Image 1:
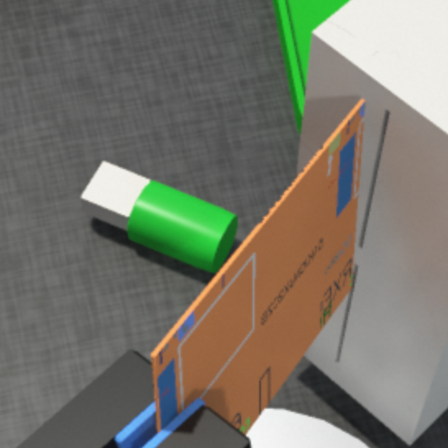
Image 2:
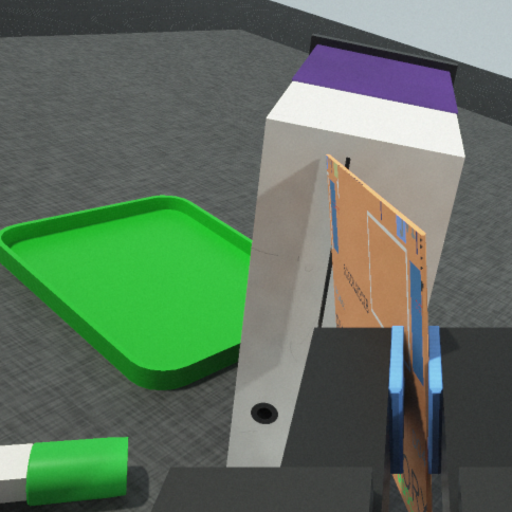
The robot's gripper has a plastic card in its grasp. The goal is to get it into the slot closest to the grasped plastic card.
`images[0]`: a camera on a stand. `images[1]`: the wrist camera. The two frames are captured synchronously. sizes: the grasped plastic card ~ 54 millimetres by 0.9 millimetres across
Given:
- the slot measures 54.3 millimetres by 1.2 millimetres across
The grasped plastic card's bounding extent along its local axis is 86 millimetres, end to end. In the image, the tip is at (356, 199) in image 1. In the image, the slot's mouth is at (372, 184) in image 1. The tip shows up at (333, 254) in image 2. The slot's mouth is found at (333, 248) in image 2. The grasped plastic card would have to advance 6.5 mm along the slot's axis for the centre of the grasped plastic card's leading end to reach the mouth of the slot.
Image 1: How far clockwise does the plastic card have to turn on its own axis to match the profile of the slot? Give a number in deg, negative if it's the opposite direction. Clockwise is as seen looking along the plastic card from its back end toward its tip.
12

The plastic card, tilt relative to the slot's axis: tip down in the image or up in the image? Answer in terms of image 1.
up

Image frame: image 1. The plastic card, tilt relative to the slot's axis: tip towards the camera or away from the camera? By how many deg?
18° away

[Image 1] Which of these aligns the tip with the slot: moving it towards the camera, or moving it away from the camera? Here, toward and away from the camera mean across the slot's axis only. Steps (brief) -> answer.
Image 1: tip at (356, 199), slot at (372, 184)
Image 2: tip at (333, 254), slot at (333, 248)
Let g be the gap along the axis, d the offset away from image 1's camera, and s the offset downward in image 1
s ≈ 0.0 mm
In image 1 it looks 4.8 mm out along the axis: 0.87 g + 0.49 d = 4.8
In image 2 it looks 1.6 mm out along the axis: 0.46 g + 0.85 d + 0.26 s = 1.6
Solving: g = 6.4 mm, d = -1.6 mm
Final answer: away
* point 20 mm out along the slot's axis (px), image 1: (313, 237)
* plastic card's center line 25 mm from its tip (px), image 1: (306, 264)
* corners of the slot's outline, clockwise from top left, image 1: (384, 111), (389, 115), (362, 247), (358, 244)
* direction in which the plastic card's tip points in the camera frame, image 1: [0.50, -0.65, 0.58]
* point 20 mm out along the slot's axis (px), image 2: (324, 283)
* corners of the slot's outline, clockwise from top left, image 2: (345, 160), (350, 161), (321, 326), (317, 325)
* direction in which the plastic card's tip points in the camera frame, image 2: [-0.28, -0.24, 0.93]
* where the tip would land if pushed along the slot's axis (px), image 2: (336, 243)
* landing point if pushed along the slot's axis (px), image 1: (375, 182)
